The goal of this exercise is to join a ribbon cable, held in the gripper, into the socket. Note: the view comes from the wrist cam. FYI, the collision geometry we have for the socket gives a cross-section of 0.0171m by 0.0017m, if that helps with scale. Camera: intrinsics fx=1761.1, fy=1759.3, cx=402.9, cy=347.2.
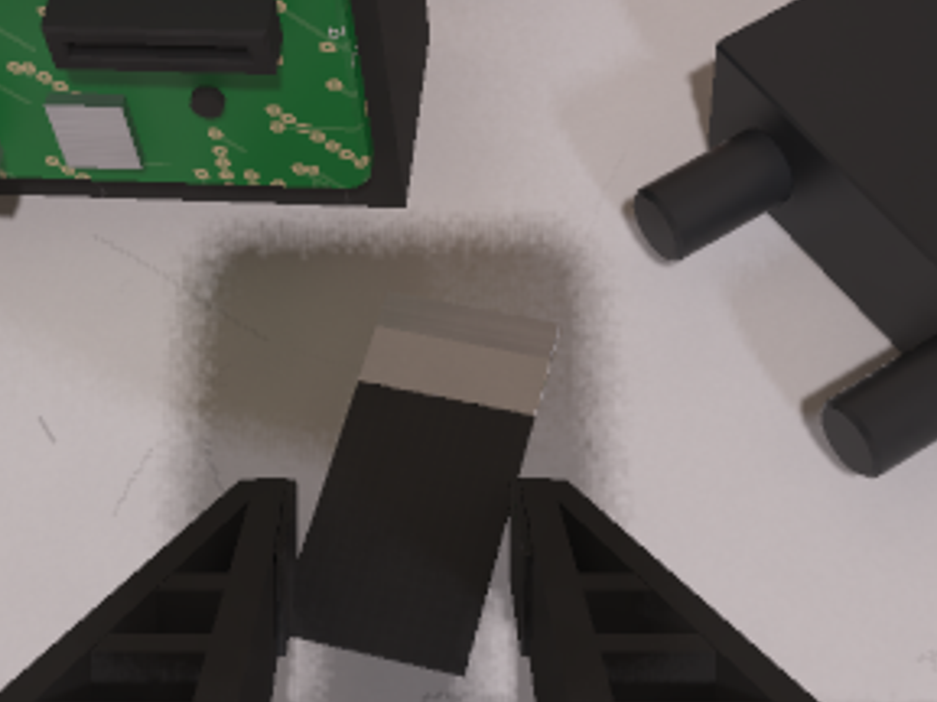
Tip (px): (473, 310)
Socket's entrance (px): (157, 53)
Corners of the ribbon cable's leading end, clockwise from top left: (387, 291), (559, 323), (559, 329), (388, 296)
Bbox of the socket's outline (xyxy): [65, 45, 250, 62]
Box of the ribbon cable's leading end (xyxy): [387, 291, 559, 329]
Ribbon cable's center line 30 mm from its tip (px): (385, 598)
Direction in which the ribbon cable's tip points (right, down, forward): [0.27, -0.82, 0.51]
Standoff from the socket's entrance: 15.6 mm
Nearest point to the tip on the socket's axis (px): (124, 187)
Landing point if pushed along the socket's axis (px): (487, 178)
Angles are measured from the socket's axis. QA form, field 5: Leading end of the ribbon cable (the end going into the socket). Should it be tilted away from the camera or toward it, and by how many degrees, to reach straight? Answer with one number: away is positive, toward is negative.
2°
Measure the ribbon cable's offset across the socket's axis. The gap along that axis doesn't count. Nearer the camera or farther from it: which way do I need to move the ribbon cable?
Nearer the camera.
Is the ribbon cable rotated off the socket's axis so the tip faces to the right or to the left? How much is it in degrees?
Right, 9°
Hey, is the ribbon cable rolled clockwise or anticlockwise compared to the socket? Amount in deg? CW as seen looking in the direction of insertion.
Clockwise, 1°
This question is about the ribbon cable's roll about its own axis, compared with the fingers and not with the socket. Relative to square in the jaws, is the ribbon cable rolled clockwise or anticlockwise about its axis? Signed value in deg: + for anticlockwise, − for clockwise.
4
